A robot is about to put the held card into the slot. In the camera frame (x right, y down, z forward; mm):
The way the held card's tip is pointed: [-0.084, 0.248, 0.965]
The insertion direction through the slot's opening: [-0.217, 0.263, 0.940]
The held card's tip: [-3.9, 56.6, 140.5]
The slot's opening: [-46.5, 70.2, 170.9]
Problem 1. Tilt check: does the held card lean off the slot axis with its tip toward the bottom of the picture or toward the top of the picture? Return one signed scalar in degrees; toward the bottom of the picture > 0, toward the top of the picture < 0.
-1

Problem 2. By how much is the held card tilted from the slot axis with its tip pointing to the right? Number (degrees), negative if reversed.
8

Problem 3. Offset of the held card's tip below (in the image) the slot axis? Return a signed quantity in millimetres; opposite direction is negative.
-5.0

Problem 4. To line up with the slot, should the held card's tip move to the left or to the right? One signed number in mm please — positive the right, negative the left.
-34.4
